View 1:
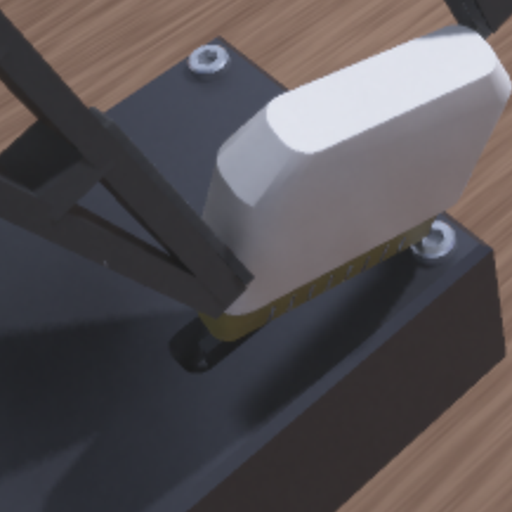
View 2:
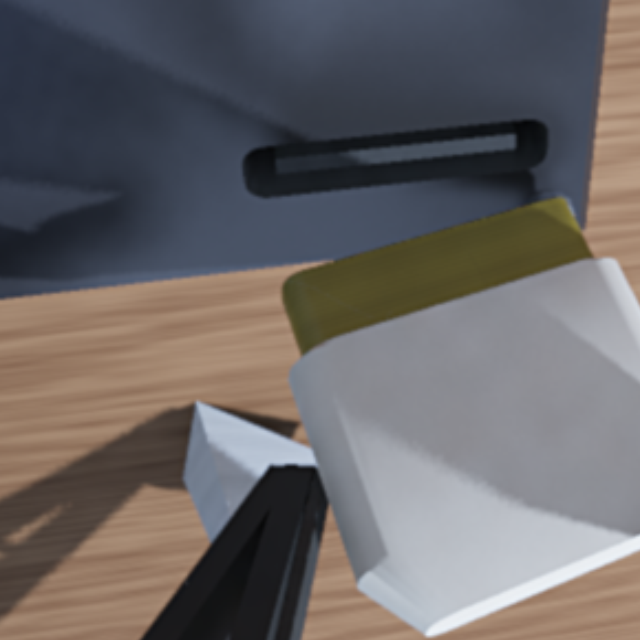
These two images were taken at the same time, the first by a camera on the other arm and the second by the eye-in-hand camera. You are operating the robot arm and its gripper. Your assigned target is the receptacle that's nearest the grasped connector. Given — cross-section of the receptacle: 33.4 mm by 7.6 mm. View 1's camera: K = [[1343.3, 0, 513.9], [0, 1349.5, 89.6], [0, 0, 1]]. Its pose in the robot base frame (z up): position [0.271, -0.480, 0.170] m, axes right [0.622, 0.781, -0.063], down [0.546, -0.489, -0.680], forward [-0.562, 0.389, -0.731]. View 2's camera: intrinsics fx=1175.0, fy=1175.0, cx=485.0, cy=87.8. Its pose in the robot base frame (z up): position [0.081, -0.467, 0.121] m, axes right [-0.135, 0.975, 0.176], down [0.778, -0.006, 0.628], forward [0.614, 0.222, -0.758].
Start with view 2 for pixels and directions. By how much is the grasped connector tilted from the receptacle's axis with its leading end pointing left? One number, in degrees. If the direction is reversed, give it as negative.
11

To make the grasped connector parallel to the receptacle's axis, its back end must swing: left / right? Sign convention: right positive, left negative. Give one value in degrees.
-11

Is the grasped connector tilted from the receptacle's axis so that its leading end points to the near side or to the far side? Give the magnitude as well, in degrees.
18° to the near side

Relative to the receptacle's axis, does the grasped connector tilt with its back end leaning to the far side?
Yes

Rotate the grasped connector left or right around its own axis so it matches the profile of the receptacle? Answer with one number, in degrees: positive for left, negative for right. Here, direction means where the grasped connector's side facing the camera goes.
4

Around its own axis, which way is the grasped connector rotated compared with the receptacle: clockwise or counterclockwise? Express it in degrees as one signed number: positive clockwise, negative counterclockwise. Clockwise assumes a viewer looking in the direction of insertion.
4

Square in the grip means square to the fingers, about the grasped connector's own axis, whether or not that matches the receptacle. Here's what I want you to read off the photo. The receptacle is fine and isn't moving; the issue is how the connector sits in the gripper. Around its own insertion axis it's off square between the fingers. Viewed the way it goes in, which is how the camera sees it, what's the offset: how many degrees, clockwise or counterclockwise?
12 degrees clockwise

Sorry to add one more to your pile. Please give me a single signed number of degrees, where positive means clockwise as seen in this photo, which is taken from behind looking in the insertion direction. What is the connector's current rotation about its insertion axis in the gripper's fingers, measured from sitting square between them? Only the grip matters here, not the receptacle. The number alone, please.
12

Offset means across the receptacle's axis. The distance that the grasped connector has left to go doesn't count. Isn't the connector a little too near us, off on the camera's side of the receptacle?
No

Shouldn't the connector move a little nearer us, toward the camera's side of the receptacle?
Yes
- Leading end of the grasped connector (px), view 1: (318, 265)
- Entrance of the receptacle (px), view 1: (282, 280)
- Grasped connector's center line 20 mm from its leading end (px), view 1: (353, 172)
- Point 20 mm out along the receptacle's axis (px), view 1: (251, 182)
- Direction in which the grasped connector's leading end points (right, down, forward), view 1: [-0.31, 0.62, 0.72]
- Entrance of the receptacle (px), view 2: (398, 158)
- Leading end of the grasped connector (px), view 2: (427, 247)
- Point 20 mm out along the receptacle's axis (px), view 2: (423, 298)
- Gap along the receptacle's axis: 7.3 mm
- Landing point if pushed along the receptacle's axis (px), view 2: (418, 200)
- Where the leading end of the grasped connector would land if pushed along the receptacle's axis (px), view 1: (327, 299)
